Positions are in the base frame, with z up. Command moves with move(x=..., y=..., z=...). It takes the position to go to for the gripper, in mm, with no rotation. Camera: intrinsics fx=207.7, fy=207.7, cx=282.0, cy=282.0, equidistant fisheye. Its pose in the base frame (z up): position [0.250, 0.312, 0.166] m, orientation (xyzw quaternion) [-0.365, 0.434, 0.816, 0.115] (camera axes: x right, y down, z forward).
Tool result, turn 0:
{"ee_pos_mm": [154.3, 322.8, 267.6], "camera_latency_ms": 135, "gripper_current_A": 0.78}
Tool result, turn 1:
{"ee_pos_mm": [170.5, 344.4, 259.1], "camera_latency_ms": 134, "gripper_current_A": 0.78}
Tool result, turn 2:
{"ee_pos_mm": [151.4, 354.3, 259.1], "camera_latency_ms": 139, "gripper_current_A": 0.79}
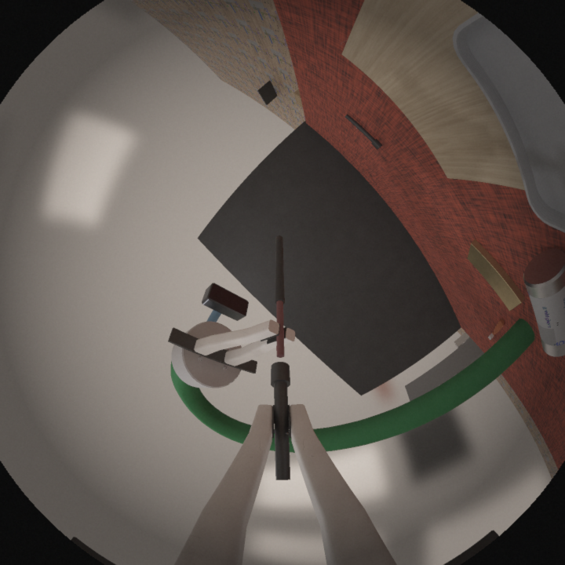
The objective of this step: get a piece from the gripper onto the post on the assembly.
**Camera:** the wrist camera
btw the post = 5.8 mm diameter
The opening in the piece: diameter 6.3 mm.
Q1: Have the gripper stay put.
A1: move(x=151.4, y=354.3, z=259.1)
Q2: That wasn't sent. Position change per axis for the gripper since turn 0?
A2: [-2.9, 31.5, -8.5]
